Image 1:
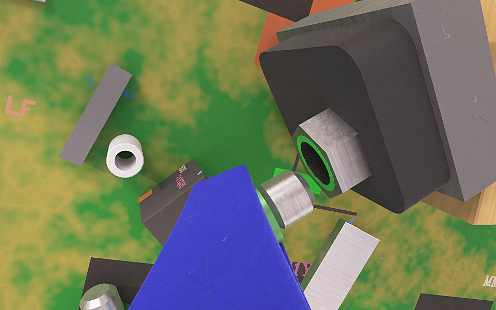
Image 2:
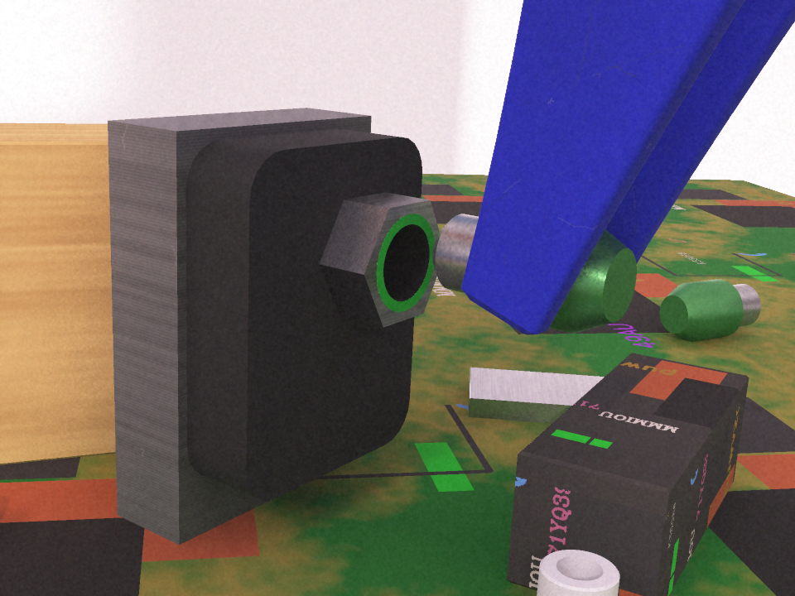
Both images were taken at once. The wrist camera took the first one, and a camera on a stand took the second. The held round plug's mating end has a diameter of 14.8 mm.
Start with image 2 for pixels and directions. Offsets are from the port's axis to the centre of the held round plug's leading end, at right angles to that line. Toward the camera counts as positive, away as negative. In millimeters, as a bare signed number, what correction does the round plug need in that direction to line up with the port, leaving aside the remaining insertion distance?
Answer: 2.5

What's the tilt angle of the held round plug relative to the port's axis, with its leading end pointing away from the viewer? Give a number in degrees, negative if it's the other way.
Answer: 1

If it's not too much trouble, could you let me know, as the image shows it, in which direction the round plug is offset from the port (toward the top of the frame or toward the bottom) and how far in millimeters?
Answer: Toward the top of the frame, 4.1 mm

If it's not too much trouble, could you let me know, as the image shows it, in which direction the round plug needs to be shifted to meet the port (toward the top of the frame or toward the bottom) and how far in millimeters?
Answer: Toward the bottom of the frame, 4.1 mm
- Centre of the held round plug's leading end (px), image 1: [304, 187]
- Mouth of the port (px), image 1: [314, 163]
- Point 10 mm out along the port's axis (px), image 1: [287, 179]
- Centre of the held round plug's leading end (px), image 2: [448, 250]
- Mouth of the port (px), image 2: [407, 263]
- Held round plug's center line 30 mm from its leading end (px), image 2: [587, 278]
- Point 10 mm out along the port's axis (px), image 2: [449, 272]
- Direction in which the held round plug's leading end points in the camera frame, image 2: [-0.79, -0.20, 0.58]
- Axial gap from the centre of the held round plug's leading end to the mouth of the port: 7.1 mm
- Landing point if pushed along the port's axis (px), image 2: [418, 244]
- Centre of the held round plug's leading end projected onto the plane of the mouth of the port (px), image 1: [324, 175]

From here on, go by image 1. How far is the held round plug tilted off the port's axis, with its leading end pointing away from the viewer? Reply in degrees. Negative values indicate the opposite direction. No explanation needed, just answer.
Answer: 1
